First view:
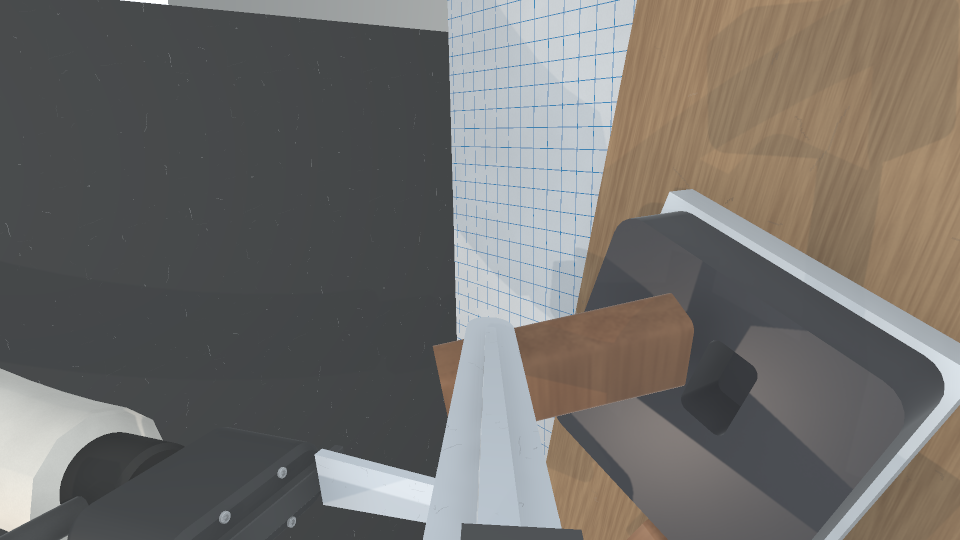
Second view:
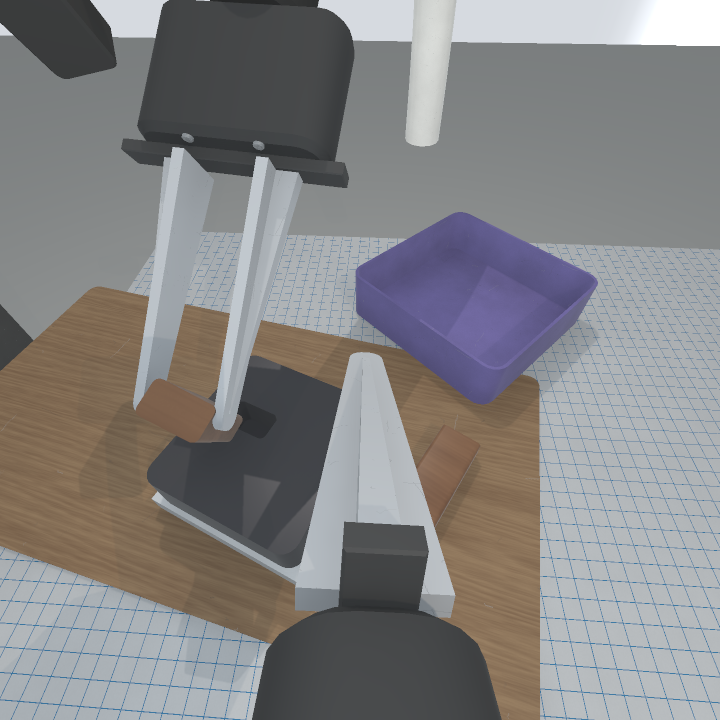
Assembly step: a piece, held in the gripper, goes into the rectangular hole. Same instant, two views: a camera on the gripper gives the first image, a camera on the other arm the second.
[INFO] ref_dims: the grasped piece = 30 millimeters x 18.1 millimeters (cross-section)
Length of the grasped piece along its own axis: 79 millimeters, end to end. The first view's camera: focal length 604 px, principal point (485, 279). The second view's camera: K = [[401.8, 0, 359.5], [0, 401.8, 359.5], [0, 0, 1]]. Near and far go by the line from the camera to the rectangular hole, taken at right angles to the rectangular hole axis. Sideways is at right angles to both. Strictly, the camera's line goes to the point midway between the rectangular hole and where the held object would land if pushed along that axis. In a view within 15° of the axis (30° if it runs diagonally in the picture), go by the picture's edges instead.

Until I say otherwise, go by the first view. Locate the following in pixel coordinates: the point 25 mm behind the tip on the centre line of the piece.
(605, 356)

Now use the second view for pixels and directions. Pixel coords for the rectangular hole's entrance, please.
(251, 419)

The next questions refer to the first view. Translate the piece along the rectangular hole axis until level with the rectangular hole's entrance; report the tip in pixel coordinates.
(698, 332)

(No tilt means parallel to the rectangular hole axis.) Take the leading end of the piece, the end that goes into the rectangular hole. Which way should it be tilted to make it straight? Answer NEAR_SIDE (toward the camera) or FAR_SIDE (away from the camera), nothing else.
FAR_SIDE

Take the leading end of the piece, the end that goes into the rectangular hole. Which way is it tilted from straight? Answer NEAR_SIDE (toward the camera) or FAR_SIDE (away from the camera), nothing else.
NEAR_SIDE

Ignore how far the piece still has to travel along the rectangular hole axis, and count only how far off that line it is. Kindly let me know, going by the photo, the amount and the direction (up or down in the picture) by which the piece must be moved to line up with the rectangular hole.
Down, 19.6 mm

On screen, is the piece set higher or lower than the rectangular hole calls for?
higher

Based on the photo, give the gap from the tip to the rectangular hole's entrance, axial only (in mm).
12.1

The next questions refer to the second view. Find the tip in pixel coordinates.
(215, 419)

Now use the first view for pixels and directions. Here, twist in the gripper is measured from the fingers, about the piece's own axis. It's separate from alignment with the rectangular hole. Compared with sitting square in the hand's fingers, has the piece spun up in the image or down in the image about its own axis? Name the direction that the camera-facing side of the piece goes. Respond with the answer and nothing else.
down

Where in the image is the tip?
(676, 339)

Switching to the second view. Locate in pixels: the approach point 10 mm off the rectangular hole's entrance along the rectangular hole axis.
(247, 411)

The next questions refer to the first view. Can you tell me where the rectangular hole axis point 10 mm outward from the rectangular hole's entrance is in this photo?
(699, 396)

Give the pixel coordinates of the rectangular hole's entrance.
(716, 388)

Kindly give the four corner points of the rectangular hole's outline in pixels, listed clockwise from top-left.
(713, 335), (761, 372), (720, 440), (677, 402)

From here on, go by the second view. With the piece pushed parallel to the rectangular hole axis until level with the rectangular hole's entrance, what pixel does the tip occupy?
(220, 429)

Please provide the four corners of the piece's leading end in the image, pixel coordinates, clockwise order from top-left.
(201, 395), (244, 417), (229, 443), (186, 421)

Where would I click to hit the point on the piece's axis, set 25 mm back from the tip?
(206, 417)

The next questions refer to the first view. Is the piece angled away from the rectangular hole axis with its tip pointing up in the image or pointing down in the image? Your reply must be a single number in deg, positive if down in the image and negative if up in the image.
7.9
